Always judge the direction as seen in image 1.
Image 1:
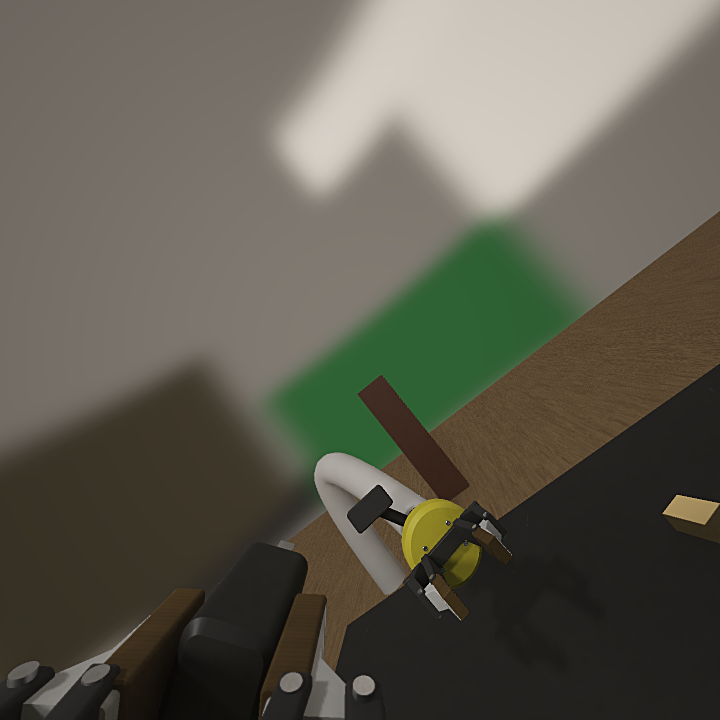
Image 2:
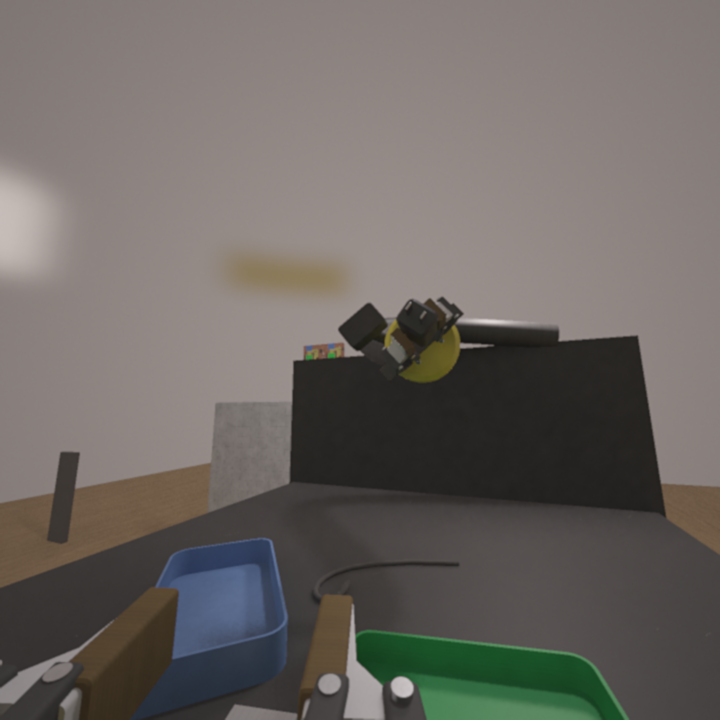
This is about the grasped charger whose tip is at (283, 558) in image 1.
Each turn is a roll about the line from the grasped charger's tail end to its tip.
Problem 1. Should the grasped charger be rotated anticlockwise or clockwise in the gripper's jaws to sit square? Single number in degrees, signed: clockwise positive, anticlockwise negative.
-12
